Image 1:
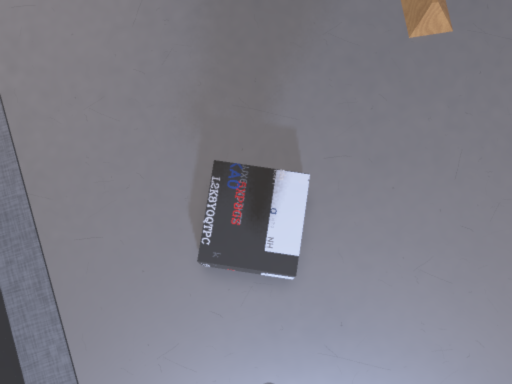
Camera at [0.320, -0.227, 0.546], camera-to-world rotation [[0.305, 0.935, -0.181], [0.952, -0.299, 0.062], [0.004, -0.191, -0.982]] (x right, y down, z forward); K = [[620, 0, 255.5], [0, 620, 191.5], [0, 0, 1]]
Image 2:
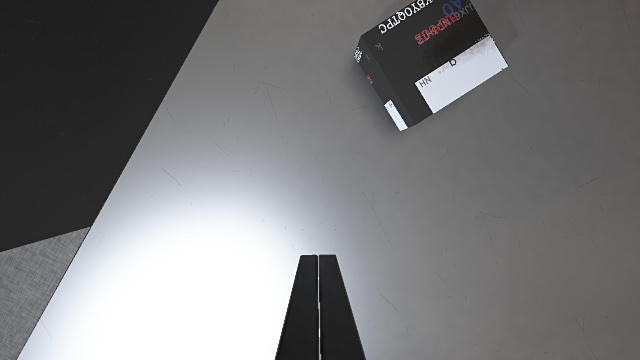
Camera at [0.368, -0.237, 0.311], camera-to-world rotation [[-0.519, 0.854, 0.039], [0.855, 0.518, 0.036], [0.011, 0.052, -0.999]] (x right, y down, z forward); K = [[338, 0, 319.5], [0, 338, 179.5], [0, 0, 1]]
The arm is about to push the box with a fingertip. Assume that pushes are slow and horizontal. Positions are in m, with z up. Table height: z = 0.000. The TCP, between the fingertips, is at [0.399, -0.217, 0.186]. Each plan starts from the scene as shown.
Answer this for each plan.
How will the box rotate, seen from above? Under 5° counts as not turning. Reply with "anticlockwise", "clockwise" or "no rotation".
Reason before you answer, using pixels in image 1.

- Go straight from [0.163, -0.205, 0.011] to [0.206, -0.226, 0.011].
Center of mass: [254, 221]
Path: [224, 134] to [215, 187]
Looking along the push, its line passes 0.039 m right of the center of mass.
Pushing on the right turns it counterclockwise.
Answer: anticlockwise

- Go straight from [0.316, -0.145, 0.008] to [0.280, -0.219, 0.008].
Center of mass: [254, 221]
Path: [343, 278] to [248, 264]
Looking along the push, its line passes 0.036 m left of the center of mass.
Pushing on the left turns it clockwise.
Answer: clockwise

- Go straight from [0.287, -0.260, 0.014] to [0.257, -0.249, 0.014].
Center of mass: [254, 221]
Path: [204, 287] to [206, 249]
Looking along the push, its line passes 0.040 m left of the center of mass.
Pushing on the left turns it clockwise.
Answer: clockwise

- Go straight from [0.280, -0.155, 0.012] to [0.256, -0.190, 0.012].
Center of mass: [254, 221]
Path: [318, 242] to [272, 228]
Looking along the push, its line passes 0.001 m right of the center of mass.
That leaves almost no lever to turn it.
Answer: no rotation

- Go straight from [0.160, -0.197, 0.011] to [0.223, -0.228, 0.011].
Center of mass: [254, 221]
Path: [231, 129] to [218, 205]
Looking along the push, its line passes 0.033 m right of the center of mass.
Pushing on the right turns it counterclockwise.
Answer: anticlockwise
